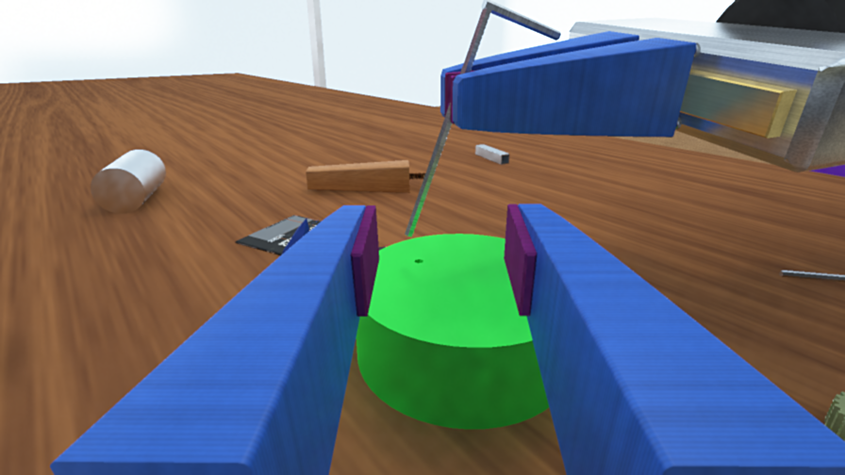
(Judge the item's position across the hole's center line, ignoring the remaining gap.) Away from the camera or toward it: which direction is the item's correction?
Away from the camera.

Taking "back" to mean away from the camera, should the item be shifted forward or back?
back

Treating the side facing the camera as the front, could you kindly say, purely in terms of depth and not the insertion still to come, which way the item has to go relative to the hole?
Toward the back

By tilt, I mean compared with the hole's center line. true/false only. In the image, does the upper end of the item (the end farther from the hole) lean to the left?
false

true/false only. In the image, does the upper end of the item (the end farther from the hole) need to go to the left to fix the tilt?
true

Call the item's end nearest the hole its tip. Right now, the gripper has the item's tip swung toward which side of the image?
Left

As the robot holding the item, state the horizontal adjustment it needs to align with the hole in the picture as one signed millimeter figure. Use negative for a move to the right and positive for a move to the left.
-4.0 mm

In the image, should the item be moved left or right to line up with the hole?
Right
